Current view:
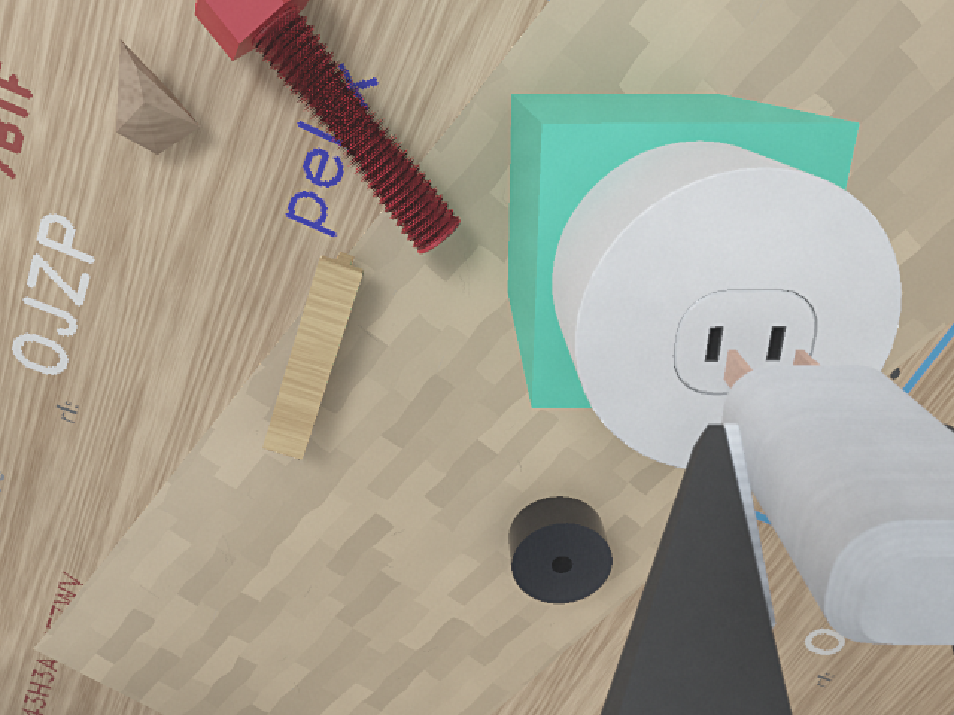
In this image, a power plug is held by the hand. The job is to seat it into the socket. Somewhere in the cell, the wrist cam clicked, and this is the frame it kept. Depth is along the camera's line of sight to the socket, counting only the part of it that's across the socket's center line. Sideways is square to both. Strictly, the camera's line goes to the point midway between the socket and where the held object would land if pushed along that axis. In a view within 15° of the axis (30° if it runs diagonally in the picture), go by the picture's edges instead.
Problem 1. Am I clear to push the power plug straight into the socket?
Yes. It's lined up and straight, so slide it straight in.
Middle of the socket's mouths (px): x=745, y=344
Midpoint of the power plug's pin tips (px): x=762, y=363
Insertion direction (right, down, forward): [-0.03, -0.41, 0.91]
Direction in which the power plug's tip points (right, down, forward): [0.02, -0.41, 0.91]
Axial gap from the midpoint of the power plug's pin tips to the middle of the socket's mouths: 0.9 cm
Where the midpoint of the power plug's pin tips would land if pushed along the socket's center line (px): x=744, y=344
